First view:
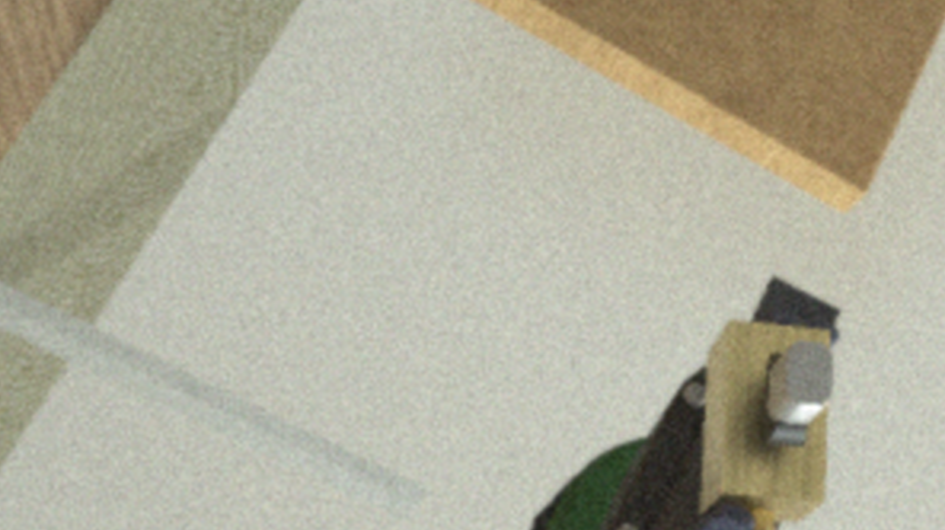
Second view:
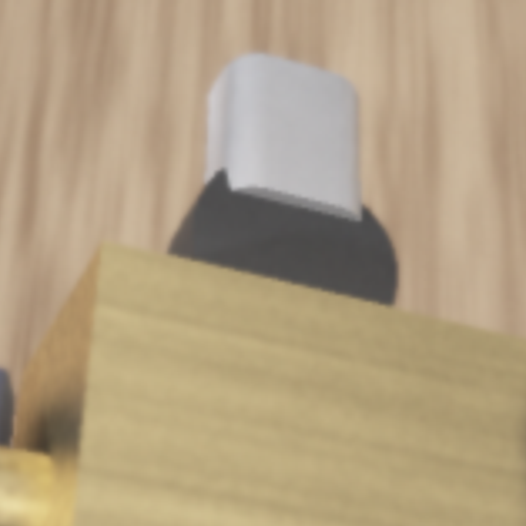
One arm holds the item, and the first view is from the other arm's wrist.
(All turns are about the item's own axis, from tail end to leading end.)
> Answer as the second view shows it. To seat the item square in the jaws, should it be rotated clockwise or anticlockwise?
Anticlockwise
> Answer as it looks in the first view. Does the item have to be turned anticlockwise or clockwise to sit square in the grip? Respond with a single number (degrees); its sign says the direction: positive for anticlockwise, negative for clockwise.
-22
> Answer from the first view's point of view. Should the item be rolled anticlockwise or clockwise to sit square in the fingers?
Clockwise
